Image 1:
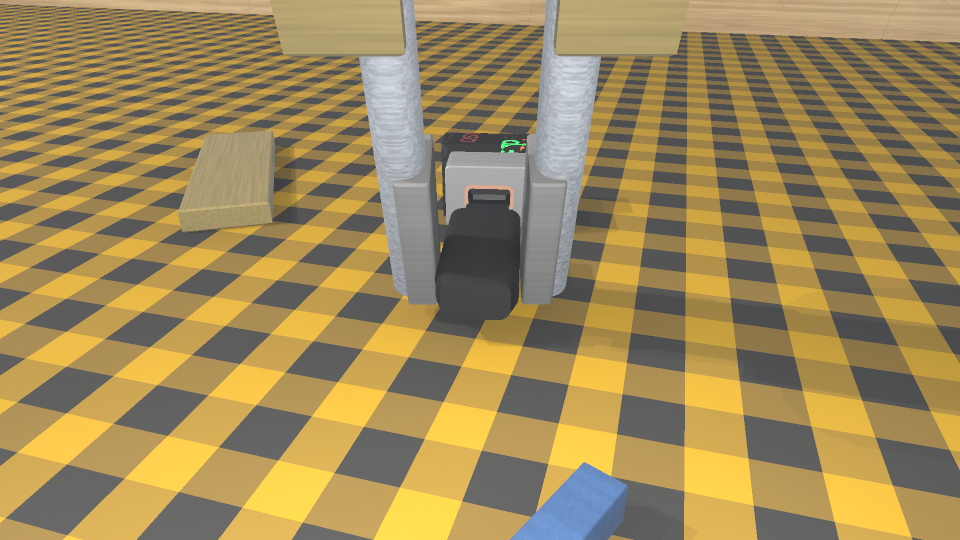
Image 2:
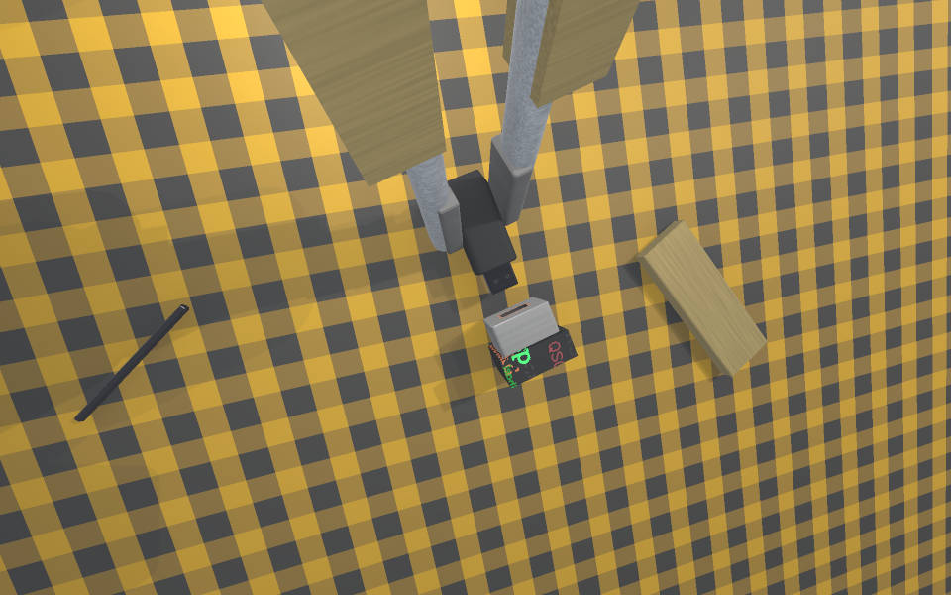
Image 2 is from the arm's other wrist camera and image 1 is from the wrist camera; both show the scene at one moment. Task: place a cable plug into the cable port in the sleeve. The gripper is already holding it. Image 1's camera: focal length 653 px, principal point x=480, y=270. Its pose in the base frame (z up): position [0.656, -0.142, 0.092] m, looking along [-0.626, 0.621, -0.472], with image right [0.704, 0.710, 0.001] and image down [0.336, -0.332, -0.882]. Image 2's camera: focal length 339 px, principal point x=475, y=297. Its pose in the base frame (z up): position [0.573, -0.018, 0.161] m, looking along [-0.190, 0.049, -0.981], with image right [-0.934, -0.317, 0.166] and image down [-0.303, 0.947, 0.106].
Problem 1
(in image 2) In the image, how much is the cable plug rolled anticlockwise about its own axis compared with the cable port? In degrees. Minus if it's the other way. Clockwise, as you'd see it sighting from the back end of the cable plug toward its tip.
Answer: 0

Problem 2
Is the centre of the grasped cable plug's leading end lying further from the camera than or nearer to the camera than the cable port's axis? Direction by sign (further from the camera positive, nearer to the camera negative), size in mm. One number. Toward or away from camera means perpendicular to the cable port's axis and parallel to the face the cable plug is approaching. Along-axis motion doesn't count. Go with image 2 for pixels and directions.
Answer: 0

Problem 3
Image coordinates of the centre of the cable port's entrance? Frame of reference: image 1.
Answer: x=489, y=198

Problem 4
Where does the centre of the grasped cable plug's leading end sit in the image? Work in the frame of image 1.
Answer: x=487, y=212

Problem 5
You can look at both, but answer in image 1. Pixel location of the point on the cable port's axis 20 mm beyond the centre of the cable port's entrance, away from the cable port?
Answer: x=485, y=225

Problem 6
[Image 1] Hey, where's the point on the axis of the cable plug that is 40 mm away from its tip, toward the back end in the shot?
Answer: x=478, y=279

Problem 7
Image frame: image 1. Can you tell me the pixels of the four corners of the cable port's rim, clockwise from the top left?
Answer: x=468, y=188, x=510, y=189, x=509, y=207, x=468, y=206

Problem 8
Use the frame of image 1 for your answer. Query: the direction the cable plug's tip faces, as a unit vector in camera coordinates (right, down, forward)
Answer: [0.06, -0.47, 0.88]

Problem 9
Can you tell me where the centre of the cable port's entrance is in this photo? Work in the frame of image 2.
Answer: x=513, y=311

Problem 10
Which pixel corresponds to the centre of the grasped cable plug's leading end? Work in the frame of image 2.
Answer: x=504, y=288

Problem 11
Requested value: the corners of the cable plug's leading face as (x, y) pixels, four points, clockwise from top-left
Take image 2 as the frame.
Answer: x=490, y=293, x=515, y=282, x=519, y=283, x=493, y=294

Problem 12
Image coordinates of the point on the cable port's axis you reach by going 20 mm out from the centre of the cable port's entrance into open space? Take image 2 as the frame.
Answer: x=496, y=269

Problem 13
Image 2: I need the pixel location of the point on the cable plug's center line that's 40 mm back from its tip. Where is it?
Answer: x=469, y=200

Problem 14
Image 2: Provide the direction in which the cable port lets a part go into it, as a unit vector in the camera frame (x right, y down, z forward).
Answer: [0.39, 0.91, 0.16]

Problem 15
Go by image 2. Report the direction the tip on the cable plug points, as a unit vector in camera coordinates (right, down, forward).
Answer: [0.38, 0.91, 0.16]

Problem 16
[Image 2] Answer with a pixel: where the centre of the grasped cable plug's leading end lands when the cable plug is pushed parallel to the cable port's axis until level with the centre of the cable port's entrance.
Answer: x=513, y=310

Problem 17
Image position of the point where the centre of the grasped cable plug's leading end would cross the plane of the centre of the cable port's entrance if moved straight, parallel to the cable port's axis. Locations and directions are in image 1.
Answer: x=489, y=198

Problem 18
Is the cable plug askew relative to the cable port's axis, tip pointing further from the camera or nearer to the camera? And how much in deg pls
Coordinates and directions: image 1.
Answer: 0°
